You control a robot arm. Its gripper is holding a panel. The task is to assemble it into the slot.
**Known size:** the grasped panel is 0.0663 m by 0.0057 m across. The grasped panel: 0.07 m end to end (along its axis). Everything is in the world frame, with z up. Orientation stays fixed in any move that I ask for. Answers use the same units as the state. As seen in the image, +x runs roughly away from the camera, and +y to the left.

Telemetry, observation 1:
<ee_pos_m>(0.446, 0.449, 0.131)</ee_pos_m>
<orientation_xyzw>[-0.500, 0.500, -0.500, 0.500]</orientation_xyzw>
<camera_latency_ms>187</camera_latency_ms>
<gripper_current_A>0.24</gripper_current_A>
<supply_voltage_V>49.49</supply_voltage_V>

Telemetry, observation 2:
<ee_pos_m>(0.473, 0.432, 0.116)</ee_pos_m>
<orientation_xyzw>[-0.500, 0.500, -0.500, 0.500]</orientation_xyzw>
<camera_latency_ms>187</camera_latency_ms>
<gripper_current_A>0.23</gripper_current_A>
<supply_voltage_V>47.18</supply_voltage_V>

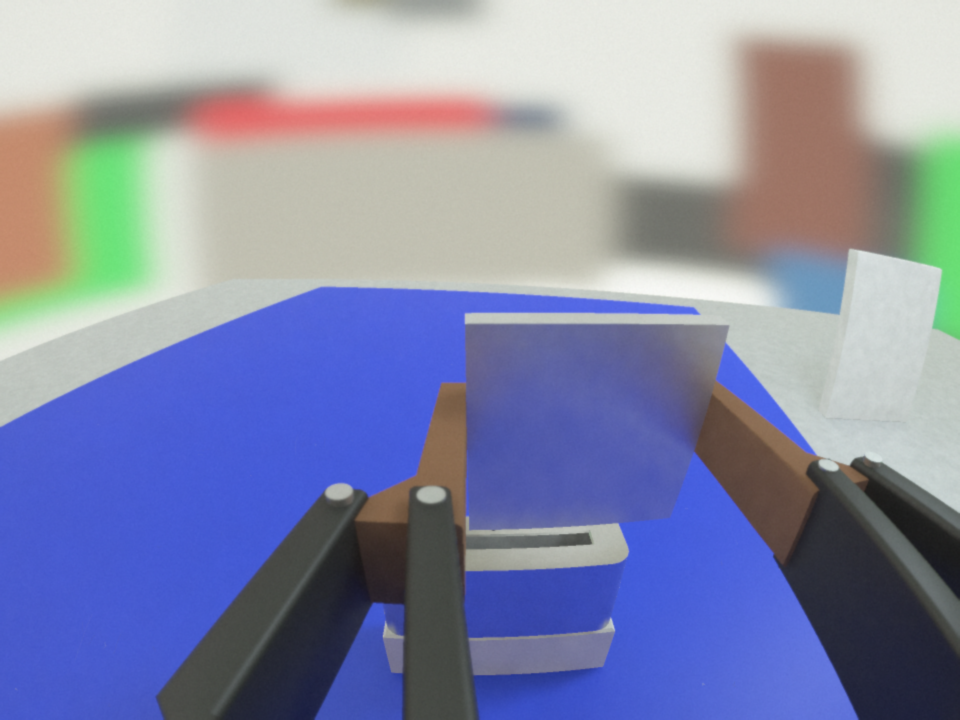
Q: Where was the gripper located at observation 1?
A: (0.446, 0.449, 0.131)
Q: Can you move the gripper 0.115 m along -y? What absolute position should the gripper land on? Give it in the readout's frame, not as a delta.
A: (0.473, 0.317, 0.116)
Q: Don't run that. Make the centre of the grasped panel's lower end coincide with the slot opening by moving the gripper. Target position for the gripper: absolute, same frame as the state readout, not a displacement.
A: (0.478, 0.457, 0.104)
